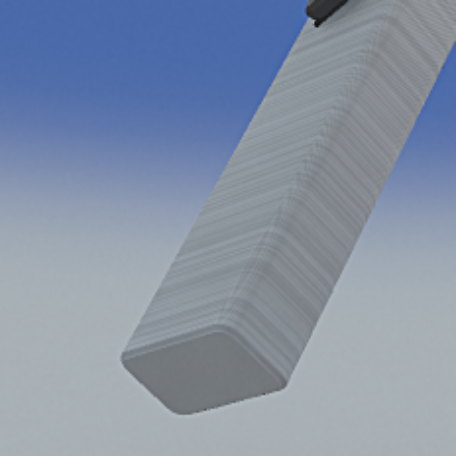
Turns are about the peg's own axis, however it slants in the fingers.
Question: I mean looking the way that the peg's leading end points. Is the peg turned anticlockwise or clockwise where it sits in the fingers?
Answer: Anticlockwise

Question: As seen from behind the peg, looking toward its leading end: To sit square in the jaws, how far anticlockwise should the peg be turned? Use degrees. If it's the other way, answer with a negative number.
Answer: -7
